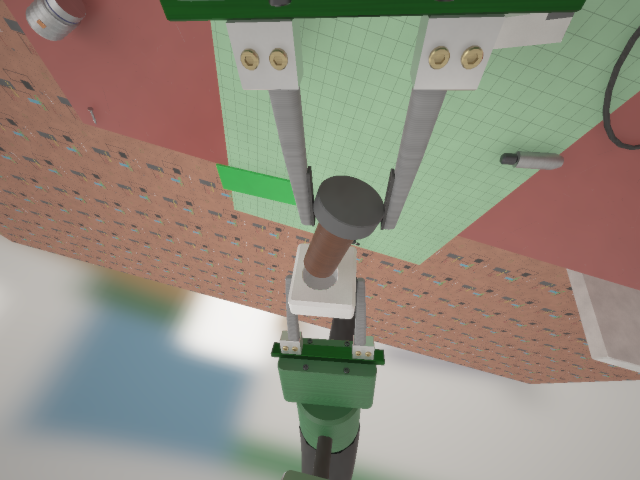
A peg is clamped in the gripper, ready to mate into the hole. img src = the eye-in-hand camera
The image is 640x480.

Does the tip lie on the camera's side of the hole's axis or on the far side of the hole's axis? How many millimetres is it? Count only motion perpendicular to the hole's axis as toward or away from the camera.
camera's side, 2.3 mm
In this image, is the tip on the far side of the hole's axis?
no
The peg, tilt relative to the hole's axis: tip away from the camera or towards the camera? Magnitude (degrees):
away, 2°
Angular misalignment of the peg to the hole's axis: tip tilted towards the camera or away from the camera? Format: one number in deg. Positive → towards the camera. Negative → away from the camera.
-2
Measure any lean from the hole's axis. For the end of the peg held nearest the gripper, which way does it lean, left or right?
right
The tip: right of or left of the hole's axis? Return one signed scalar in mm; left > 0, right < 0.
0.3
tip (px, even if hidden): (319, 264)
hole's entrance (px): (320, 273)
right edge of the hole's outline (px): (337, 272)
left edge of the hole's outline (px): (302, 274)
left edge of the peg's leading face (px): (305, 262)
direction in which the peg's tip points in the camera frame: [-0.26, 0.57, 0.78]
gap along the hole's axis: 15.0 mm
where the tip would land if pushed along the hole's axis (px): (320, 276)
